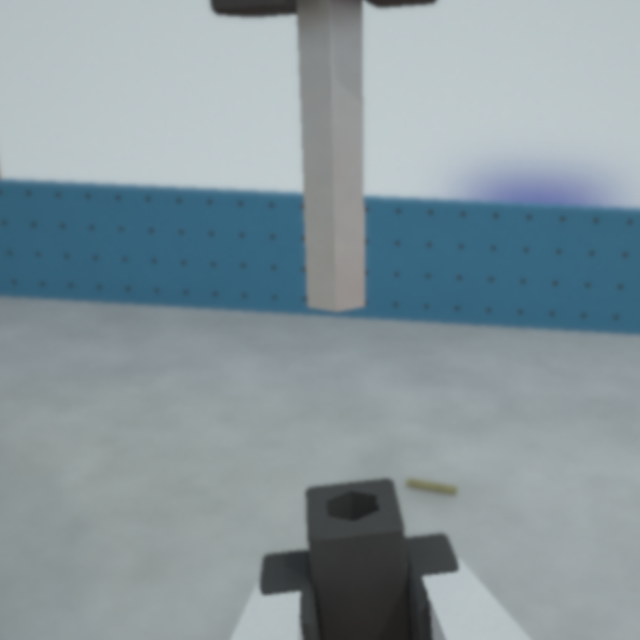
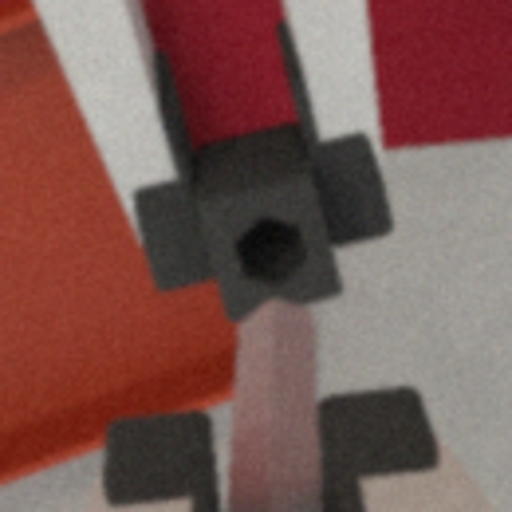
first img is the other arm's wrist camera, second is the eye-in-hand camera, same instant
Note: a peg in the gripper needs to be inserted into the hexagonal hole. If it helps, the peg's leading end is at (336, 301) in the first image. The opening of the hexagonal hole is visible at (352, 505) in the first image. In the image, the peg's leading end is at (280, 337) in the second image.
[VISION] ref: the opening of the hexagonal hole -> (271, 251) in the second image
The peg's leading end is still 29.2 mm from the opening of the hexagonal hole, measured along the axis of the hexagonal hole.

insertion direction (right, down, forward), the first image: [0.07, 0.91, 0.41]
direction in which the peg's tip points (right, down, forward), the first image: [0.00, 0.91, 0.41]
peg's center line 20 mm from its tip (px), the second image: (279, 440)
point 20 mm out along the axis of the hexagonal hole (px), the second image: (284, 322)
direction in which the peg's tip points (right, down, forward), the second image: [-0.03, -0.25, 0.97]
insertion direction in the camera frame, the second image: [-0.09, -0.24, 0.97]
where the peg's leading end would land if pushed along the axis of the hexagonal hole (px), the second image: (261, 232)
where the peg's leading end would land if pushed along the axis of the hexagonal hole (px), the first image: (357, 514)

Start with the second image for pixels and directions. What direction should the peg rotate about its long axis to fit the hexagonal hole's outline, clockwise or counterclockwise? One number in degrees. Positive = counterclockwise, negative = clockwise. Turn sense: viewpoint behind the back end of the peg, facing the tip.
3

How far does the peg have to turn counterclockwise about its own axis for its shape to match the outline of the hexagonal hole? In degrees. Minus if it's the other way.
3

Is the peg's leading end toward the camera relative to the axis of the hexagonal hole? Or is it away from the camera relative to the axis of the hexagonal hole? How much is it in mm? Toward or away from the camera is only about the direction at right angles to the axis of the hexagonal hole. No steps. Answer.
2.2 mm toward

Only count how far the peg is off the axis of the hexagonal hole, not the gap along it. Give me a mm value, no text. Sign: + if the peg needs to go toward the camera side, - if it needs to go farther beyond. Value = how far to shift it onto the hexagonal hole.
-2.2

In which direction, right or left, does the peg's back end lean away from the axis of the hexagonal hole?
left
